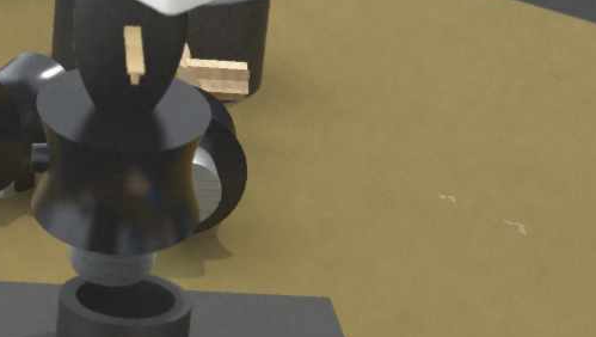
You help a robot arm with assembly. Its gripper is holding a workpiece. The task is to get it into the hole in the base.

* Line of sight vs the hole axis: 66 degrees
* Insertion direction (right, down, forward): [-0.11, 0.92, 0.38]
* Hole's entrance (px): (125, 297)

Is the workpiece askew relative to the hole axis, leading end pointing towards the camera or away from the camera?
Away

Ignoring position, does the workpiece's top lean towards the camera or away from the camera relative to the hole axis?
Towards
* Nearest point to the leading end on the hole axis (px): (127, 282)
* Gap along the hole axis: 1.8 mm
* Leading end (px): (111, 262)
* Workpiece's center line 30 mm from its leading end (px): (130, 26)
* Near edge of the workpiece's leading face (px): (109, 286)
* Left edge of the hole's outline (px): (75, 293)
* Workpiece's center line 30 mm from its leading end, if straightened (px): (133, 6)

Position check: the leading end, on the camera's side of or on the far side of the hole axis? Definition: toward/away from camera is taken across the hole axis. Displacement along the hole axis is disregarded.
Far side

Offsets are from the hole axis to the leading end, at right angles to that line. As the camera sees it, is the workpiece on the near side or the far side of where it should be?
the far side
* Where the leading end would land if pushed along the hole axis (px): (110, 277)
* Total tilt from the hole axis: 11 degrees
